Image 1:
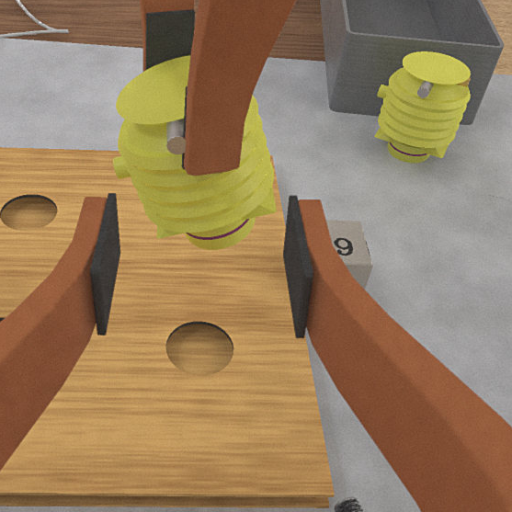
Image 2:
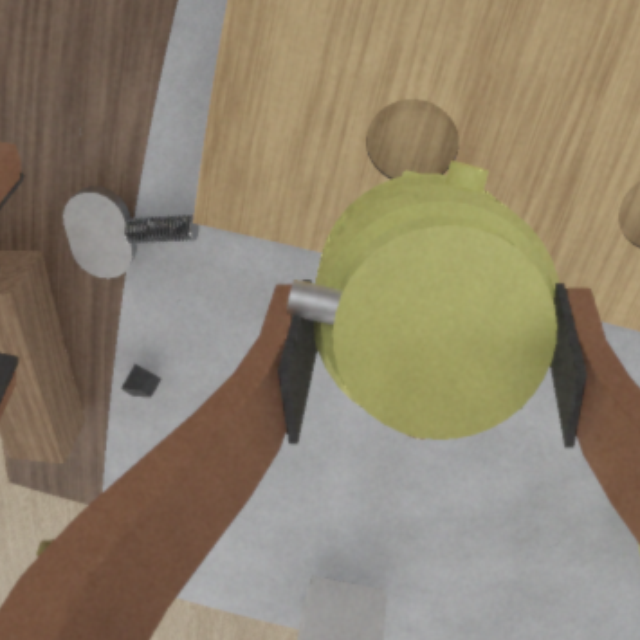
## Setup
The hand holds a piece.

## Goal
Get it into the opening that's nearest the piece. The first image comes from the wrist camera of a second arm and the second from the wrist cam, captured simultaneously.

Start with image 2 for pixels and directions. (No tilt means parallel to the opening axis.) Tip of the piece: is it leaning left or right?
Left.
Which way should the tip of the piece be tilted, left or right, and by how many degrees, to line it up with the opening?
Right, 5 degrees
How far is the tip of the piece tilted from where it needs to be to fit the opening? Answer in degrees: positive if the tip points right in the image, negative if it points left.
-5°
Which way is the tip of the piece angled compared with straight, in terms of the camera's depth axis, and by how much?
Away from the camera, 18°
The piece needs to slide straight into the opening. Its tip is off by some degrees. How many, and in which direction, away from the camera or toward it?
18 degrees, away from the camera.
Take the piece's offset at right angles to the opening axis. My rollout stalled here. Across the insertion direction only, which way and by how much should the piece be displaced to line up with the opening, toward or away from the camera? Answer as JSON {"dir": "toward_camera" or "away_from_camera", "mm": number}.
{"dir": "toward_camera", "mm": 5}
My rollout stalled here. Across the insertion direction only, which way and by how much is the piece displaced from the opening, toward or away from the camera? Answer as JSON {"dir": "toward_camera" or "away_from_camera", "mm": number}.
{"dir": "away_from_camera", "mm": 5}
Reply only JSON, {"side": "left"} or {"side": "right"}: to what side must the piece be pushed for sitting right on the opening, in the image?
{"side": "left"}
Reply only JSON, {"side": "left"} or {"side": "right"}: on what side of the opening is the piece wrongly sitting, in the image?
{"side": "right"}
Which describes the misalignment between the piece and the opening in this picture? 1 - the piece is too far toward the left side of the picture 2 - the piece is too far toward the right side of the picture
2
